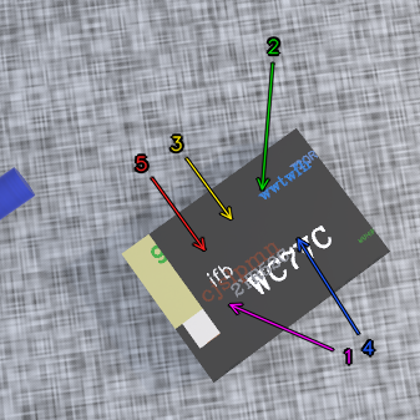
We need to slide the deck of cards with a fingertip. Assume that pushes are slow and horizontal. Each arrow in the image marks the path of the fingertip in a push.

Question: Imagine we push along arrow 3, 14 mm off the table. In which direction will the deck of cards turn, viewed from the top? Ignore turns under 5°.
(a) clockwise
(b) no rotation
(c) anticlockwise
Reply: b
